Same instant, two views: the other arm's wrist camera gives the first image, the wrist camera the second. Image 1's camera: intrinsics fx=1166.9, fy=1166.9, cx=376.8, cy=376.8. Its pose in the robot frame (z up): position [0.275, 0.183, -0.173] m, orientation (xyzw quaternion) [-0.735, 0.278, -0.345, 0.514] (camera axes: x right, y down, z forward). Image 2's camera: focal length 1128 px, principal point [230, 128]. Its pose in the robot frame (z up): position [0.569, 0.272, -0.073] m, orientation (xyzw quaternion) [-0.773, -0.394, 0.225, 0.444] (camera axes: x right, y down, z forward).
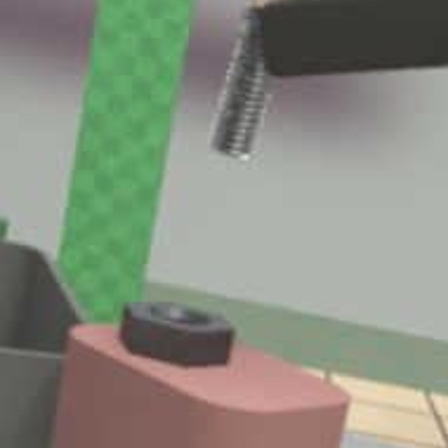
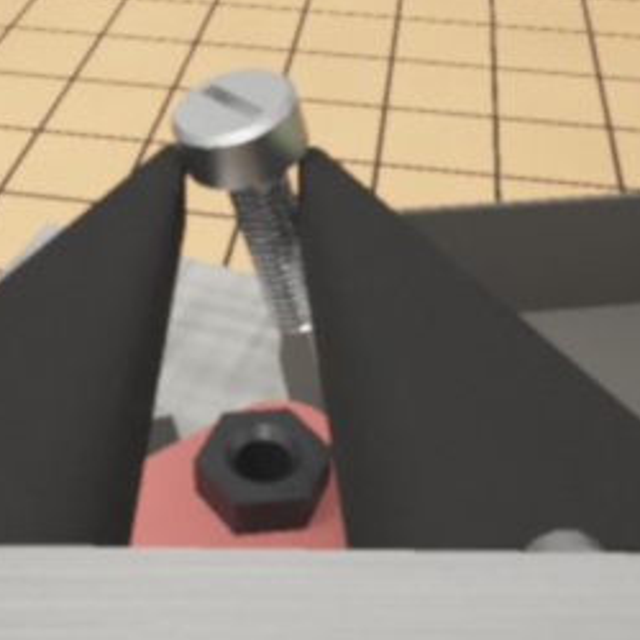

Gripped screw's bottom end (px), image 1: [230, 150]
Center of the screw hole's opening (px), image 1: [179, 315]
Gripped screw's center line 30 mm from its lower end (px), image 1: [269, 17]
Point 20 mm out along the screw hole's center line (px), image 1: [196, 226]
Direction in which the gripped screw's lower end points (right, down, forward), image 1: [-0.33, 0.83, 0.46]
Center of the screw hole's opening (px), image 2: [263, 453]
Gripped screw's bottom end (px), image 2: [300, 312]
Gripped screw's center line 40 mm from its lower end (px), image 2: [235, 114]
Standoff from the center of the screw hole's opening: 37.1 mm
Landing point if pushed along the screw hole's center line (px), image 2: [293, 473]
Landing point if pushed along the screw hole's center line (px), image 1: [198, 313]
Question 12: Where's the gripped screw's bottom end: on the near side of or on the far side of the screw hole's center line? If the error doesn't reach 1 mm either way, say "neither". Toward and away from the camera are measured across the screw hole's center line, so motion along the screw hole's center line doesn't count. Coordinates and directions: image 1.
Far side
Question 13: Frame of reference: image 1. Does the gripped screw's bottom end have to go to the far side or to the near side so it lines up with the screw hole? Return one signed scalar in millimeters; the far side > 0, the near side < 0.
-5.9
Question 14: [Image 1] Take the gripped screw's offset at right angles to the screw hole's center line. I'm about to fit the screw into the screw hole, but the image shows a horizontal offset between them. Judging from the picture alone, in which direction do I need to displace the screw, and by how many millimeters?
Left, 3.9 mm.
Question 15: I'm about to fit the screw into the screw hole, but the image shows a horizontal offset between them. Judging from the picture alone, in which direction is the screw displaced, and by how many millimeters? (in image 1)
Right, 3.9 mm.
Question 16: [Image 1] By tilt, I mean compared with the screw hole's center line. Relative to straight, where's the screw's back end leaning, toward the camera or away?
It's leaning toward the camera.
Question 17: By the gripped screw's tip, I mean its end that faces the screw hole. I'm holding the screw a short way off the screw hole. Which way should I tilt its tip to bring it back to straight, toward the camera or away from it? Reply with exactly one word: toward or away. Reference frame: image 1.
toward
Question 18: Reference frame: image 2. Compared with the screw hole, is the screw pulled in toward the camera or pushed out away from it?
Pulled in
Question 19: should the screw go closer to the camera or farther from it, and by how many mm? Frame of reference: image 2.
farther from the camera, 4.4 mm
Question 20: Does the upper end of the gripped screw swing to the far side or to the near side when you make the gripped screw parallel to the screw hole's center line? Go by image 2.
Far side
